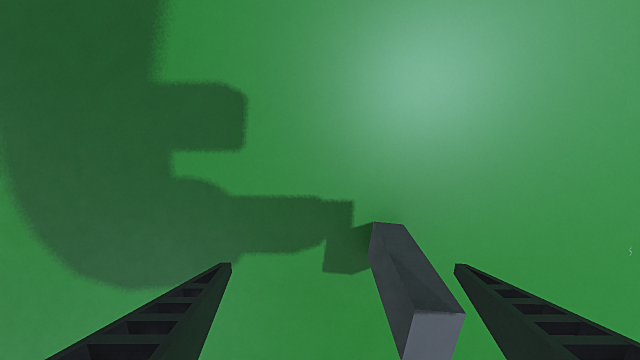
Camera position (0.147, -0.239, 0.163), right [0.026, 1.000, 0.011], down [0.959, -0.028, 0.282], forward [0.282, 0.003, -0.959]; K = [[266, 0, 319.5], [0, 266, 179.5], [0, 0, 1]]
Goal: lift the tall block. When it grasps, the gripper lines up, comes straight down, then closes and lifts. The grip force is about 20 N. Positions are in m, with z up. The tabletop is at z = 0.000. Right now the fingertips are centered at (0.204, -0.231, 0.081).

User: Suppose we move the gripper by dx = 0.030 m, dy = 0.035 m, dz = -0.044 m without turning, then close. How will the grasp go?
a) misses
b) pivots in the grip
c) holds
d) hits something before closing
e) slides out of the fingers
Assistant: c

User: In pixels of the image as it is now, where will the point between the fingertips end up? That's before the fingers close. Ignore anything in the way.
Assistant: (400, 265)

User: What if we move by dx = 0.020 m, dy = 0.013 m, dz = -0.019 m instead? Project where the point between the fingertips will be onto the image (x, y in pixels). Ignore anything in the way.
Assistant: (367, 281)

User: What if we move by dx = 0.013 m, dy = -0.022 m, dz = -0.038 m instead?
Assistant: (292, 246)
